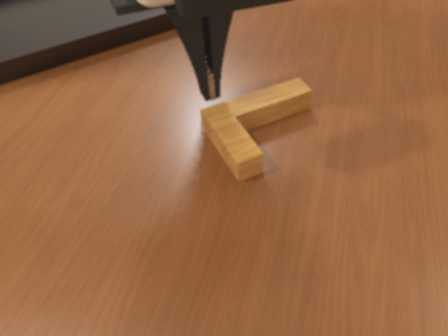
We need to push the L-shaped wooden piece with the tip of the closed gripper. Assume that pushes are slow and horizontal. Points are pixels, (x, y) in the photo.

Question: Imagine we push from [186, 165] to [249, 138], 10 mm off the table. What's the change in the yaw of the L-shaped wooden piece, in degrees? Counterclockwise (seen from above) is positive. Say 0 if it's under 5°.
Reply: 11
